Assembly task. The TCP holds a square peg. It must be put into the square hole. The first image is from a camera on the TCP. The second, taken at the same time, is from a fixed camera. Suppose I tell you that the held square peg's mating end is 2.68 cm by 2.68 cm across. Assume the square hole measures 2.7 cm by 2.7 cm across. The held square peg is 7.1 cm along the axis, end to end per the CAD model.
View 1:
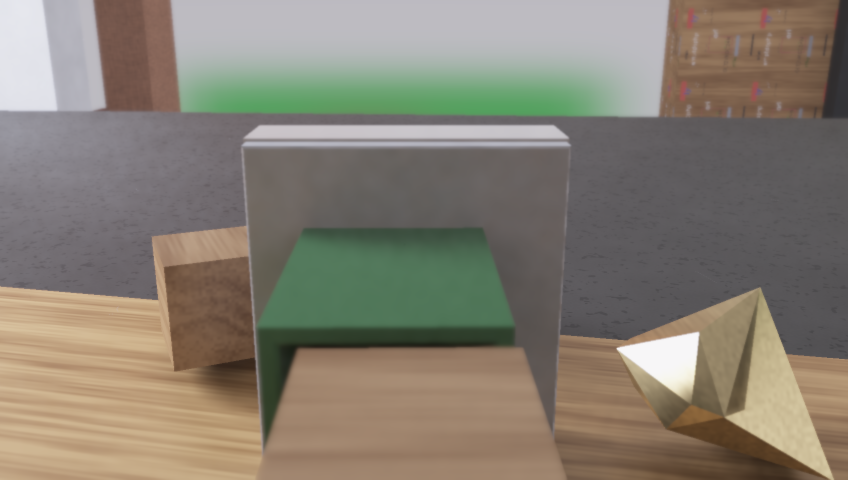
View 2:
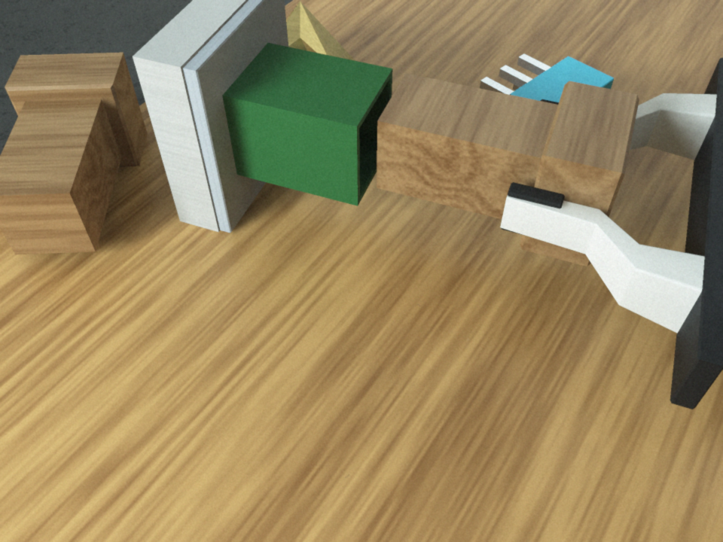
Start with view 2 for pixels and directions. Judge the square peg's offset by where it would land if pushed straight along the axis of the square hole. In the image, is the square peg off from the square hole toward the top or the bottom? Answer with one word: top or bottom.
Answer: top

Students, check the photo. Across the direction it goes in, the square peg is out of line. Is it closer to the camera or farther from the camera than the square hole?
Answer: Farther

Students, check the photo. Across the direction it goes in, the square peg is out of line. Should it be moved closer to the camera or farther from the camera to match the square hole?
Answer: Closer

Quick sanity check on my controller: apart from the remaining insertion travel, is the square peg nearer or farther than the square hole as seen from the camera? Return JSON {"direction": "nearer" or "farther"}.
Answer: {"direction": "farther"}
